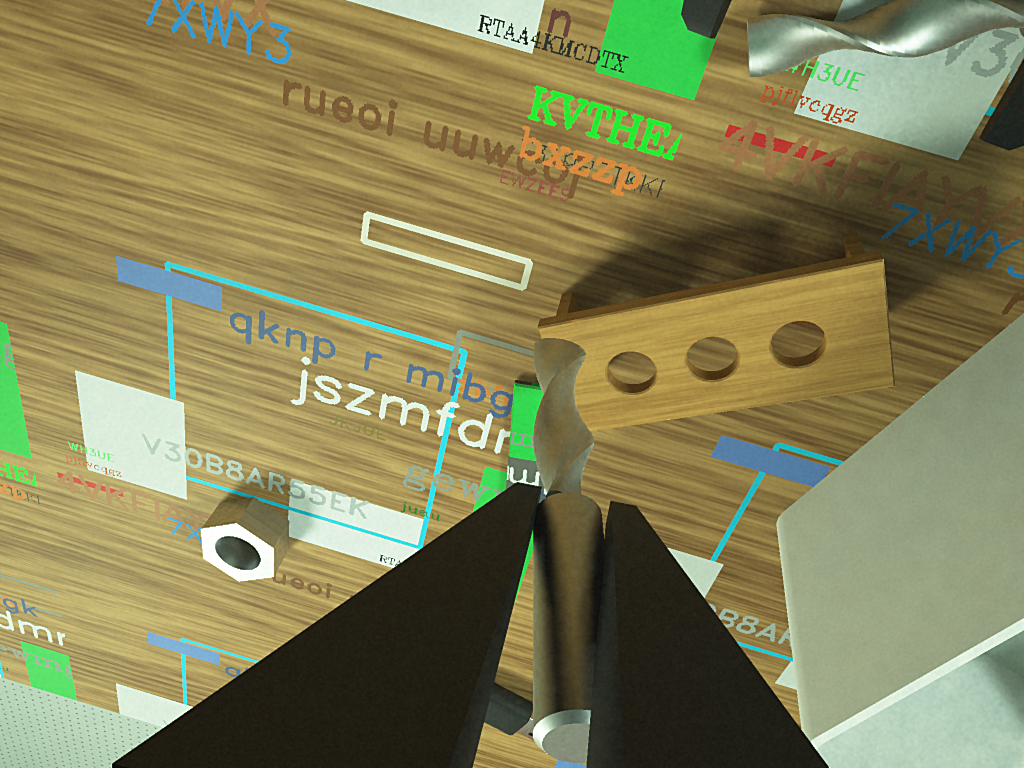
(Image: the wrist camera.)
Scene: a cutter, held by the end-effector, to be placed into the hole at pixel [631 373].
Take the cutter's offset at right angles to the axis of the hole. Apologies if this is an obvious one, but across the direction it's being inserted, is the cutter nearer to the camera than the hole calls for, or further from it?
nearer
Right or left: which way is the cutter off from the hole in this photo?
It's off to the left.
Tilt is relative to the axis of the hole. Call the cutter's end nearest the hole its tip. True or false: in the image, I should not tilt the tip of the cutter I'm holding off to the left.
True
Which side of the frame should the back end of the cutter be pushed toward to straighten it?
Left
